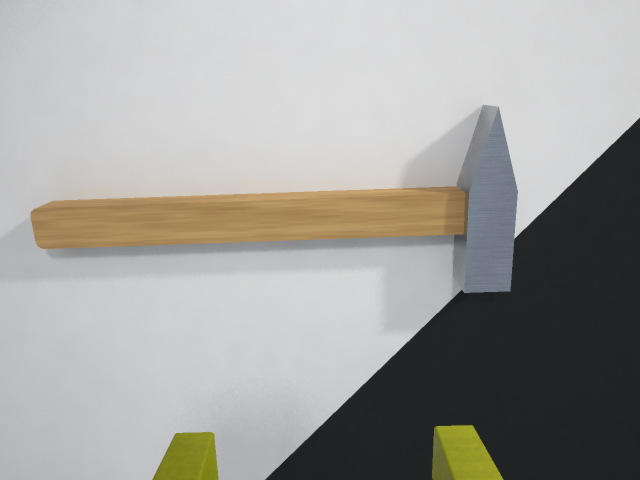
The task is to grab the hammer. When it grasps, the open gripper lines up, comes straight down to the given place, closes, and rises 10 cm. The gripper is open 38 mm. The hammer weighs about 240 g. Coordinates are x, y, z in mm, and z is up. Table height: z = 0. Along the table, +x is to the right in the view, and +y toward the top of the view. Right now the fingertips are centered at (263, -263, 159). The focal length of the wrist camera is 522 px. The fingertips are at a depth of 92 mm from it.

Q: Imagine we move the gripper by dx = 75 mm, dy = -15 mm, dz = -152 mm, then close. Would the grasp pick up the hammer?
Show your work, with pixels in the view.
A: Open fingertips: (440, 259) and (522, 257)
Their height above the table: 7 mm
Way in: clear.
The fingers overlap it by 14 mm from their tips.
Width at the pads: 20 mm
Once gripped, the pads press on it head-on.
Weight: about 240 g
Center of mass: (452, 216), 25 mm horizontally from the middle of where it's gripped
The pads can hold that.
Answer: Yes

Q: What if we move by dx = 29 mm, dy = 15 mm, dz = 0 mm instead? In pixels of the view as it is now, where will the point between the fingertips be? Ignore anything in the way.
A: (499, 377)

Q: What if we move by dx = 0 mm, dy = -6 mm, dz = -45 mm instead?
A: (321, 358)
